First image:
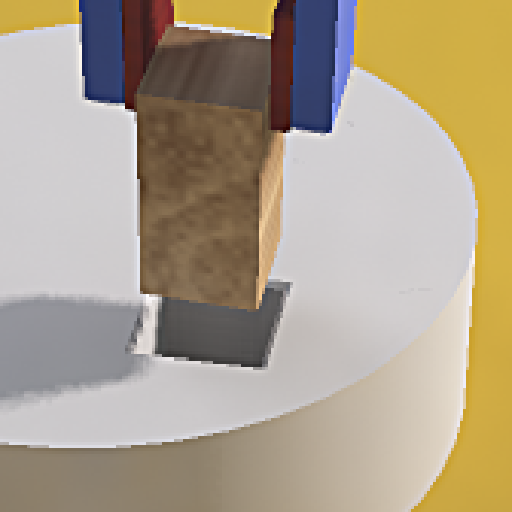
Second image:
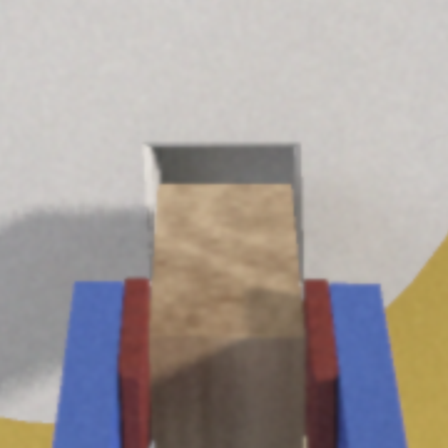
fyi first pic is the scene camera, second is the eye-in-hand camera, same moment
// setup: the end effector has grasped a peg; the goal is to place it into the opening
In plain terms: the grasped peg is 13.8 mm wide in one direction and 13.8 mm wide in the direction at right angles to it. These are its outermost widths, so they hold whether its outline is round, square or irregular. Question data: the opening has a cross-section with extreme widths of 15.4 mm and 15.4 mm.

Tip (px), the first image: [212, 264]
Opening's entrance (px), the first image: [209, 316]
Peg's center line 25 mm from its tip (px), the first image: [213, 91]
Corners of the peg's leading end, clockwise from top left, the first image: [169, 220], [281, 237], [257, 311], [140, 293]
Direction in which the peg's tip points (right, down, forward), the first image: [-0.03, 0.77, 0.64]
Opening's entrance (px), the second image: [224, 215]
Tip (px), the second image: [225, 243]
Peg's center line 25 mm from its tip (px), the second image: [227, 382]
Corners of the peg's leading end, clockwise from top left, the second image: [157, 184], [291, 184], [291, 300], [161, 299]
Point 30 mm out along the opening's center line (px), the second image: [213, 360]
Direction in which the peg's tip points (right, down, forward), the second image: [0.09, -0.32, 0.94]
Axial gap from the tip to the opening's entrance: 7.5 mm
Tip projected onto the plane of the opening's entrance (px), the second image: [227, 211]
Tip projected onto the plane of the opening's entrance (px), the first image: [213, 314]

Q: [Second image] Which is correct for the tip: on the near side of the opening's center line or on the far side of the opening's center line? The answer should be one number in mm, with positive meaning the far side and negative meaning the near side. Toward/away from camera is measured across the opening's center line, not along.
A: -0.5

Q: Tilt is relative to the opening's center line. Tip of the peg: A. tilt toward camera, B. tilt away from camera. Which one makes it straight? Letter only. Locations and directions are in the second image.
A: B

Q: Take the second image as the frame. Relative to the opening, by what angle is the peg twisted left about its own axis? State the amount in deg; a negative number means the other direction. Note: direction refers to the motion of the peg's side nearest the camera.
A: -1.1
